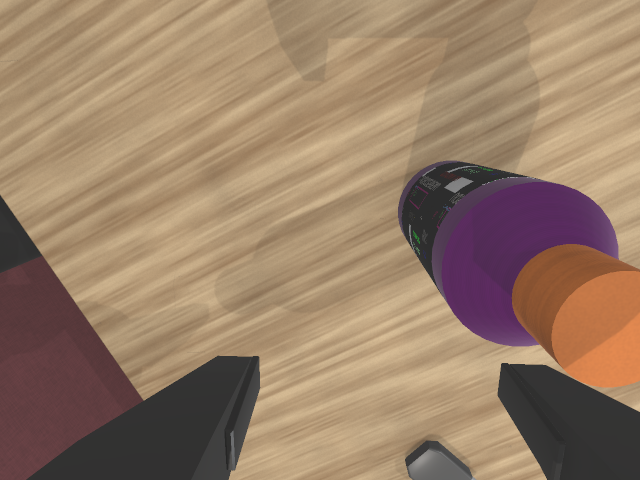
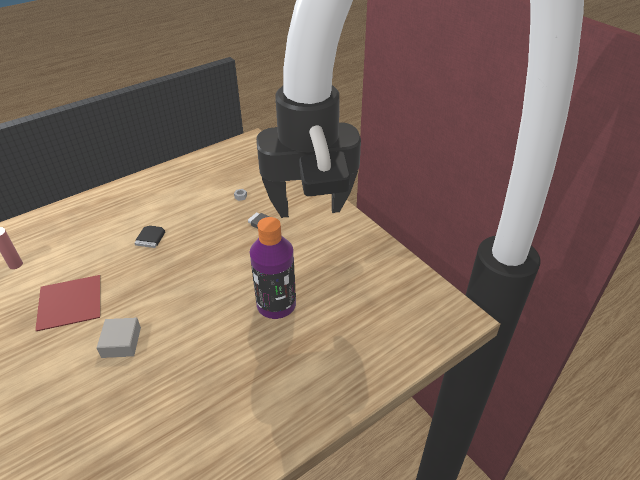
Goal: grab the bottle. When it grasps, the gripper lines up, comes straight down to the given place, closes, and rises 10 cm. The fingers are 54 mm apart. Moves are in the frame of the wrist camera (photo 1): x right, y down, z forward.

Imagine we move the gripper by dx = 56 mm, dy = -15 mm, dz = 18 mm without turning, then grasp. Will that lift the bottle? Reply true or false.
true

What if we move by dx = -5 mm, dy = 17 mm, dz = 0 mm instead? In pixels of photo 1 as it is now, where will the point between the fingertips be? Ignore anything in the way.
[354, 450]

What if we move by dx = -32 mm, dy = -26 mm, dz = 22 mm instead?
[251, 255]

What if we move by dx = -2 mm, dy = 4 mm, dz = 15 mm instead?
[362, 371]

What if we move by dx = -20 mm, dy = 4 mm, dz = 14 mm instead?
[292, 373]
